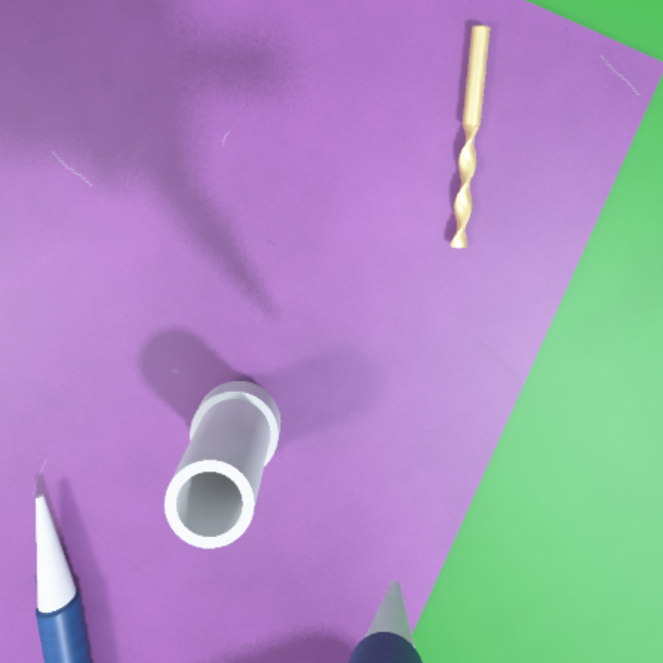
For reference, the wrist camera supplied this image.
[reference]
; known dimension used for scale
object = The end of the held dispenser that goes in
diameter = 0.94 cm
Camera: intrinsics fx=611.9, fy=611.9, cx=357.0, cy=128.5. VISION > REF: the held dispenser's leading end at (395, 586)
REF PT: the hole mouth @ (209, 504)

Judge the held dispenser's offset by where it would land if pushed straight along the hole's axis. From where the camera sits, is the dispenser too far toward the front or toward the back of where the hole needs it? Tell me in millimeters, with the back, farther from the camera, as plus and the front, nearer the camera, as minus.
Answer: -5.5 mm

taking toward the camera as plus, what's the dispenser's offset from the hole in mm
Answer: +5.5 mm

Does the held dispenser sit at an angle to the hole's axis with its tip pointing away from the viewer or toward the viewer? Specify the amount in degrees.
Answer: 17° away

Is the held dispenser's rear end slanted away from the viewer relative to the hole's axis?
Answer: No

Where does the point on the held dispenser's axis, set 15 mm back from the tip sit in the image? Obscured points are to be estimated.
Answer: (391, 627)

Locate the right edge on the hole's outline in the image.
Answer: (242, 508)

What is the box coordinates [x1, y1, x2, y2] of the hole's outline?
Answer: [176, 471, 243, 537]

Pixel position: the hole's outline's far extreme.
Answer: (205, 536)

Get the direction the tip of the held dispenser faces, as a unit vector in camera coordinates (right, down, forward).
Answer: [0.10, 0.29, 0.95]

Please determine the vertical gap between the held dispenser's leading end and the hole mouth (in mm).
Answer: 25.2

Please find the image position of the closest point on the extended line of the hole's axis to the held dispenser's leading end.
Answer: (178, 592)

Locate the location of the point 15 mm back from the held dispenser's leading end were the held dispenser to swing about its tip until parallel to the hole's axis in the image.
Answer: (402, 659)

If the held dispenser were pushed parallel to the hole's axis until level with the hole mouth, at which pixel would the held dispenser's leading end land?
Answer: (386, 499)
